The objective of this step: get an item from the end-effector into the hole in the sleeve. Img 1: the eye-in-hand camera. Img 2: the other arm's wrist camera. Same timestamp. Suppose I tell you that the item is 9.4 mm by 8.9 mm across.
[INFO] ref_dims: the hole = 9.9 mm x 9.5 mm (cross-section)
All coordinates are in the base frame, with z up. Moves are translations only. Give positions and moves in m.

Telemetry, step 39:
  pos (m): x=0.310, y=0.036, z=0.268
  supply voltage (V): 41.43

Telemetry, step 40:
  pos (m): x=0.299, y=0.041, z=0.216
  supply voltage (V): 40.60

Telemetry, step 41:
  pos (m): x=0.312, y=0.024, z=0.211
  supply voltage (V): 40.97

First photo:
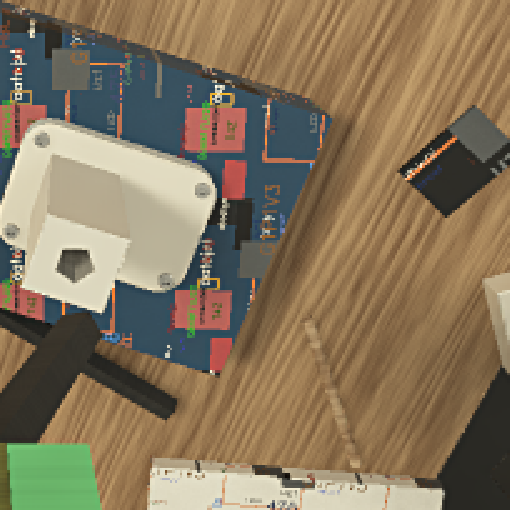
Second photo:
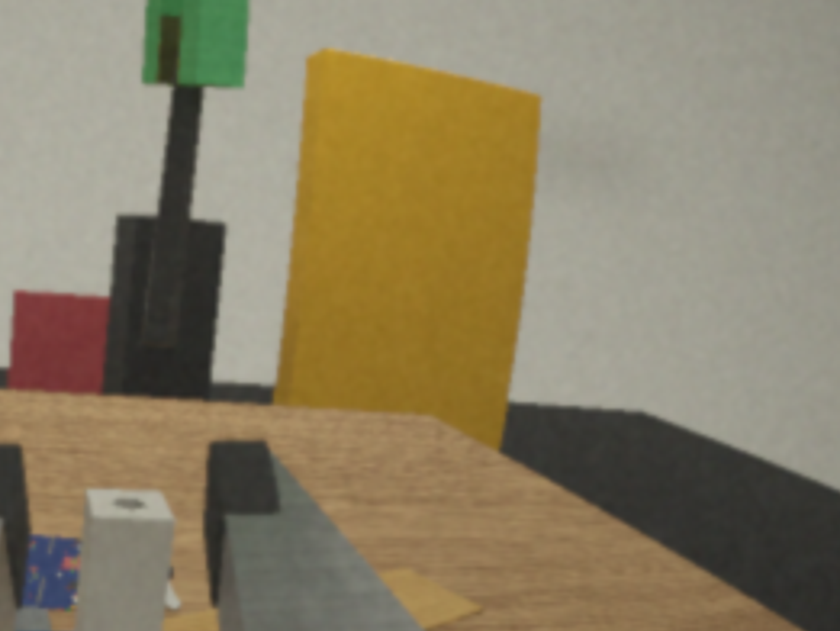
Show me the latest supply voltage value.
40.97 V
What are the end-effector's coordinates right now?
x=0.312, y=0.024, z=0.211
